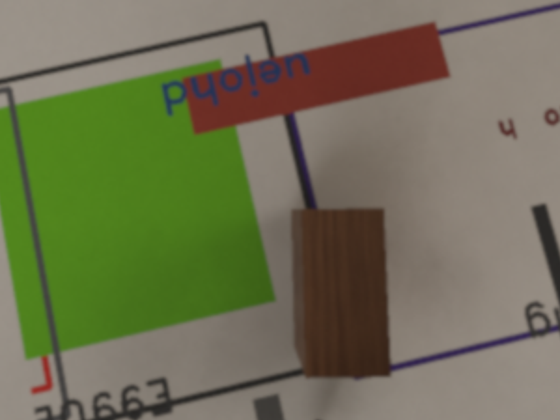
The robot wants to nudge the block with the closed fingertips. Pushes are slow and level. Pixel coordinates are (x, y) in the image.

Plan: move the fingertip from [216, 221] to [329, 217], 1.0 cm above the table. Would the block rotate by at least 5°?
Yes
